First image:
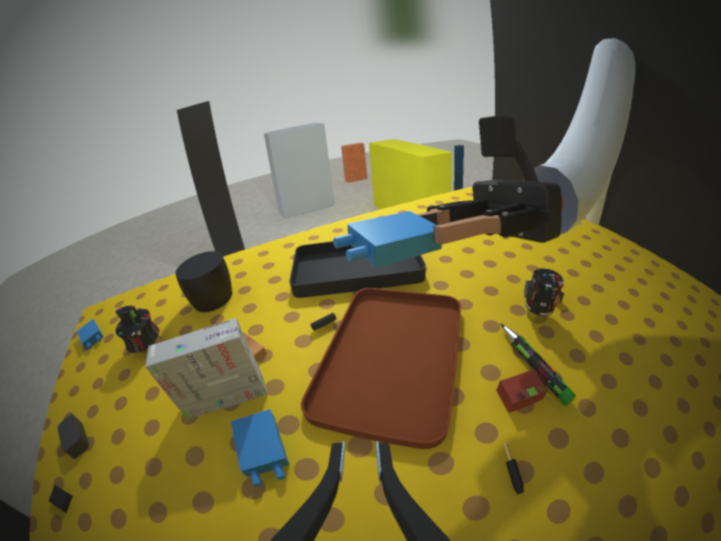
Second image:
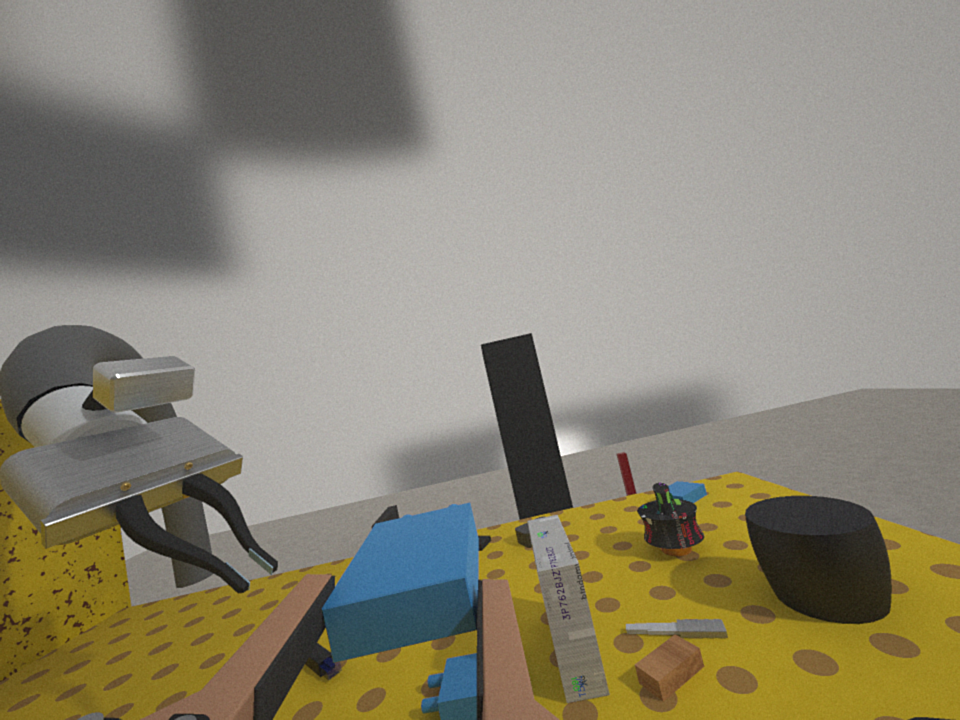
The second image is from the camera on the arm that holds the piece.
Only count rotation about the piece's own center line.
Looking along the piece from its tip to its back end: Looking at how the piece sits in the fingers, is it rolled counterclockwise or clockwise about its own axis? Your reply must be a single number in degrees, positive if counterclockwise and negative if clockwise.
-14
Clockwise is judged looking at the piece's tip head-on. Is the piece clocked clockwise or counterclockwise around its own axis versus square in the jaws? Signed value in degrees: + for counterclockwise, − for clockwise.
-14
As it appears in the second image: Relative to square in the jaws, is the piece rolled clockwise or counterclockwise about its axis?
Counterclockwise
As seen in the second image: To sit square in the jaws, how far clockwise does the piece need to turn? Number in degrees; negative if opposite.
14
